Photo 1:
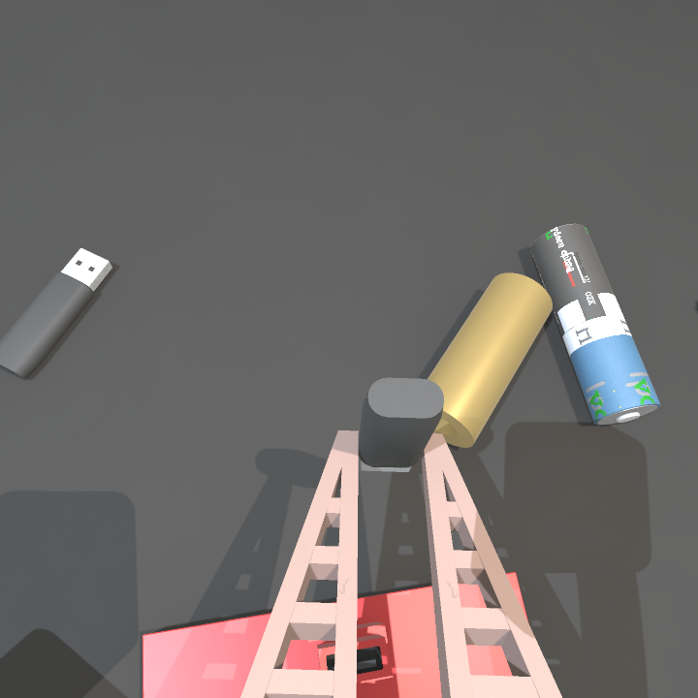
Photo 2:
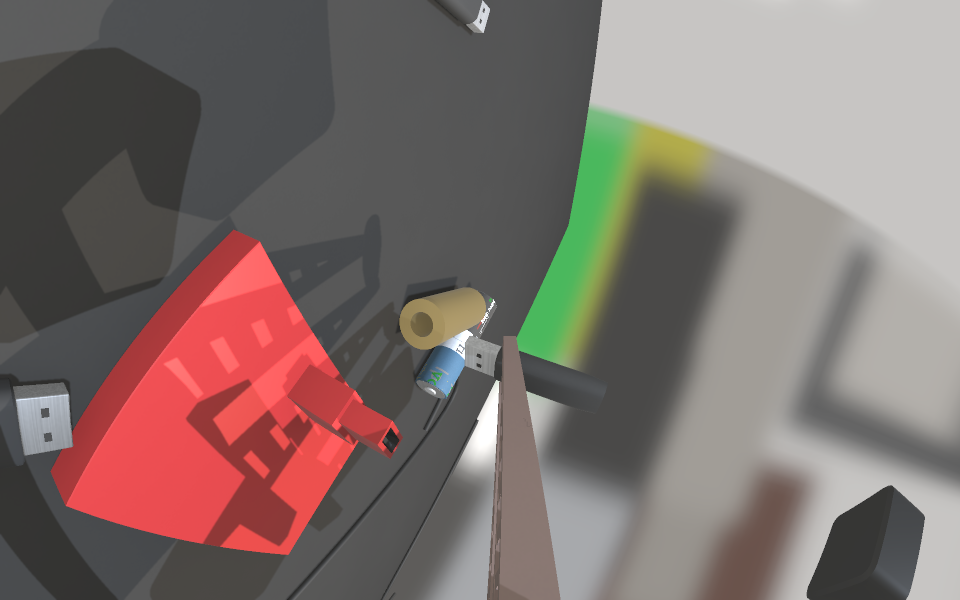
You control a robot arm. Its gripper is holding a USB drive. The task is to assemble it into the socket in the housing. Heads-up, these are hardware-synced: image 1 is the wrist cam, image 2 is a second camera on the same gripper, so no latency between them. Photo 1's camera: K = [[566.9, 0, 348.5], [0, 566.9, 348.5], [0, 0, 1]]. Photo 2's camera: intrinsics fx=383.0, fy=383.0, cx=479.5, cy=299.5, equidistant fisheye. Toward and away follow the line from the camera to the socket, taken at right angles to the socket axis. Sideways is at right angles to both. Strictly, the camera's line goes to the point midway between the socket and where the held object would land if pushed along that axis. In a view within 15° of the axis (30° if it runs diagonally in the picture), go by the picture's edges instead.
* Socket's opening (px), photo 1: (354, 662)
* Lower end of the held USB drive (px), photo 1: (385, 462)
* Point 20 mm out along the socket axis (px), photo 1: (363, 672)
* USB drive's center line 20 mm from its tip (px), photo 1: (391, 441)
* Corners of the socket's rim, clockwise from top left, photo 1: (325, 655), (379, 645), (383, 669), (328, 679)
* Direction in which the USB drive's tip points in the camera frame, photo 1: [-0.02, 0.41, 0.91]
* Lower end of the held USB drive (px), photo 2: (466, 350)
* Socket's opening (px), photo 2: (391, 441)
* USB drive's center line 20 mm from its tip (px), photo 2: (520, 370)
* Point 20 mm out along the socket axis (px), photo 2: (455, 473)
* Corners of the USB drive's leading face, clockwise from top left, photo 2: (469, 334), (469, 357), (464, 365), (463, 343)
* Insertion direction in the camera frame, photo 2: [-0.90, -0.34, 0.27]
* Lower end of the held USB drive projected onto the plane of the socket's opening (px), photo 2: (462, 348)
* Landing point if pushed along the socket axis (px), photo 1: (384, 464)

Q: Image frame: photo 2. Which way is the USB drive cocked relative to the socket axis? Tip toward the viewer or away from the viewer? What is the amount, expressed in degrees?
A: 3 deg away

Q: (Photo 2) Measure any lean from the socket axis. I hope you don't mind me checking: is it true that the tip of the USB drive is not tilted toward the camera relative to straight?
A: Yes

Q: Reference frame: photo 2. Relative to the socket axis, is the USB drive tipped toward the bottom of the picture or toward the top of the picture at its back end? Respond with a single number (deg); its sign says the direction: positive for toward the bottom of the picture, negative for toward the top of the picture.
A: -2

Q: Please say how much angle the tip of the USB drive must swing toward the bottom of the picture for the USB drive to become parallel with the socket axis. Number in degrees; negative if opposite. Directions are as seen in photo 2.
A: -2

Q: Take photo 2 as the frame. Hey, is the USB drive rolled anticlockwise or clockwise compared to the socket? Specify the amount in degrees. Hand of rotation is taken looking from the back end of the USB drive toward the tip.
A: 10 deg clockwise

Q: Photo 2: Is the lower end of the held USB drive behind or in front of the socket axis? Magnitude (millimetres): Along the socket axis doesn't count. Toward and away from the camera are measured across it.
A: 27.0 mm behind

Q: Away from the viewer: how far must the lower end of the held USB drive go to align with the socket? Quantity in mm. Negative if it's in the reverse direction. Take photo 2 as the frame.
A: -27.0

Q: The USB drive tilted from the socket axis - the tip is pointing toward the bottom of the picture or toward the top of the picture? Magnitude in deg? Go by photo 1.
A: 0 deg
